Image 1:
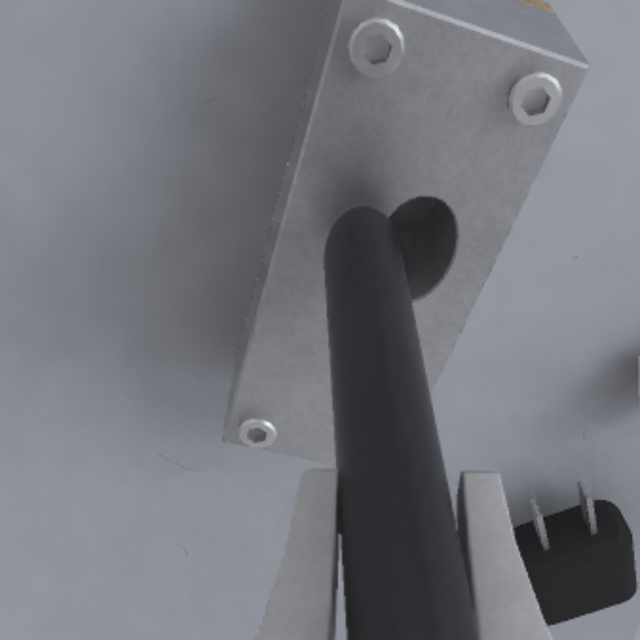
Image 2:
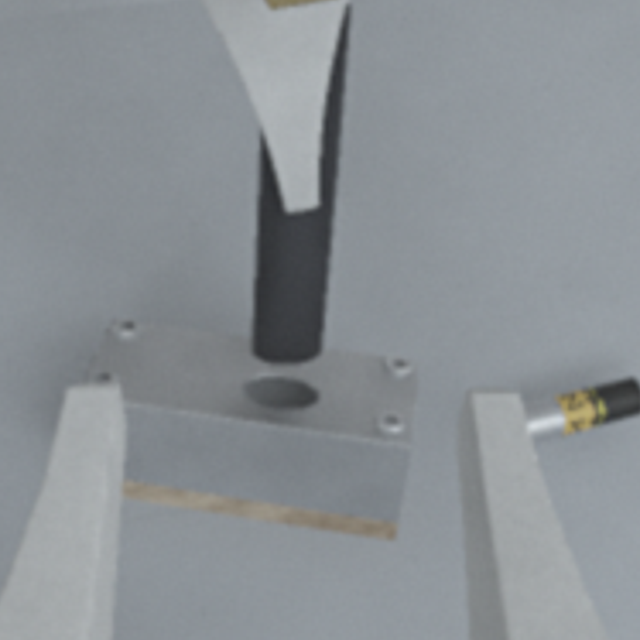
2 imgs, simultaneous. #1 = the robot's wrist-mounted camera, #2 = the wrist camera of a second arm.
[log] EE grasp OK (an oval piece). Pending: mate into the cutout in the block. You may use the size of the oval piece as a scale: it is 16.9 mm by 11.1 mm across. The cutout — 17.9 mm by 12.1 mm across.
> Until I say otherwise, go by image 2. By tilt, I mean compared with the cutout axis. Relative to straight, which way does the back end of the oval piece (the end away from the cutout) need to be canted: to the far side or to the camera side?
Far side

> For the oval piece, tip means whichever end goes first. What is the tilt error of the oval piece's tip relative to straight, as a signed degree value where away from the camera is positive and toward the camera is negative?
+3°

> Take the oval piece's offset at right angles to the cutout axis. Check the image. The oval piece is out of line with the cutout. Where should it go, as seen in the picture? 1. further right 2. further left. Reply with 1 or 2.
2

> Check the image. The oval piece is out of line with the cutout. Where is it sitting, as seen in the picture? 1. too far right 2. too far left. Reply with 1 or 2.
1

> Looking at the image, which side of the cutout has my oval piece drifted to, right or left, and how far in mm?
Right, 0.7 mm

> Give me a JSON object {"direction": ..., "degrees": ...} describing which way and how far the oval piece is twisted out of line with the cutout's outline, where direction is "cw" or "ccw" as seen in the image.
{"direction": "ccw", "degrees": 18}

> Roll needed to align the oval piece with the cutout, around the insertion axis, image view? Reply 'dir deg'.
cw 18

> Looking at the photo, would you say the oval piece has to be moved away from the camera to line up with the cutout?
No

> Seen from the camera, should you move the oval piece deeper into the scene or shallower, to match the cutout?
Shallower

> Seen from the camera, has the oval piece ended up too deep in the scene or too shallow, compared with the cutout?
Too deep
